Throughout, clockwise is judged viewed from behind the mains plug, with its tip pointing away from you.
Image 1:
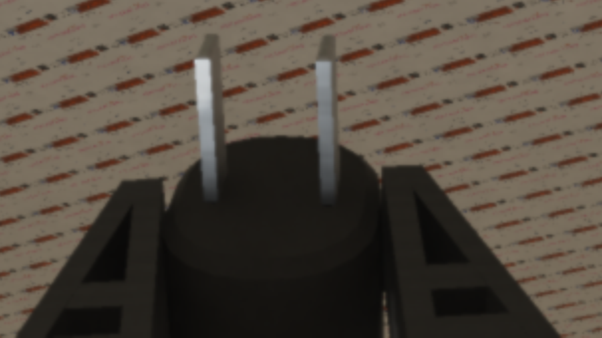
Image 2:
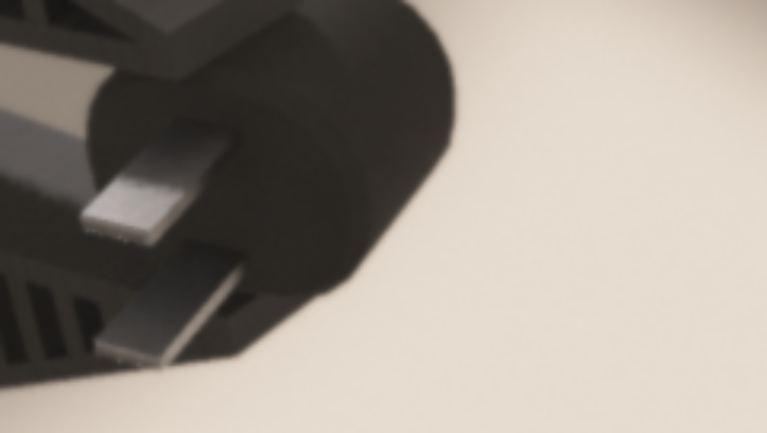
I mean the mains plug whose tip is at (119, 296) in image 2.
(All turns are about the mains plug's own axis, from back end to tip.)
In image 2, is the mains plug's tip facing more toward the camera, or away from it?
toward
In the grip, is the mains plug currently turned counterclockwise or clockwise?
counterclockwise
